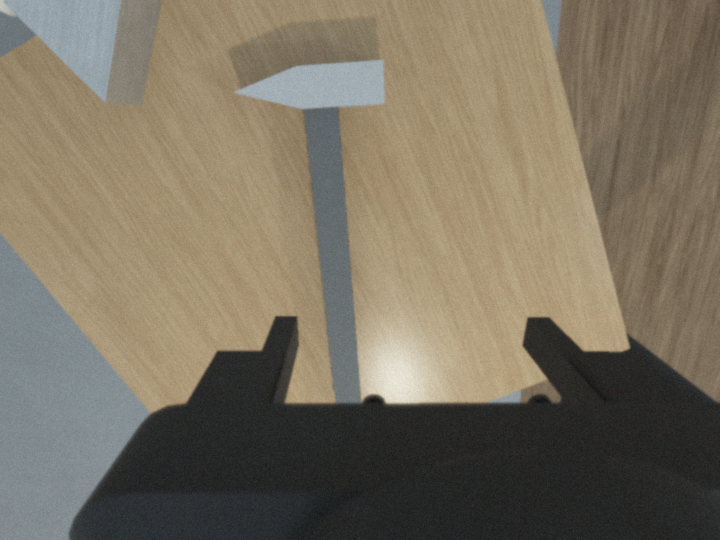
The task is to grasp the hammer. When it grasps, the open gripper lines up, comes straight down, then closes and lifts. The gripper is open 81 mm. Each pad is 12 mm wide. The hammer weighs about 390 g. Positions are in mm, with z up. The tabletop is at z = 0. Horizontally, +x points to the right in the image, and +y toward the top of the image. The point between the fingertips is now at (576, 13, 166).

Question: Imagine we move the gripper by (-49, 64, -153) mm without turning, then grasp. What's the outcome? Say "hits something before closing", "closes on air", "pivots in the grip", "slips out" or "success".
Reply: success

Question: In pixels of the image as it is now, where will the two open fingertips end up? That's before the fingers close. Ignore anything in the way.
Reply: (249, 130) and (370, 132)

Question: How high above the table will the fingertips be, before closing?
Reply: 14 mm
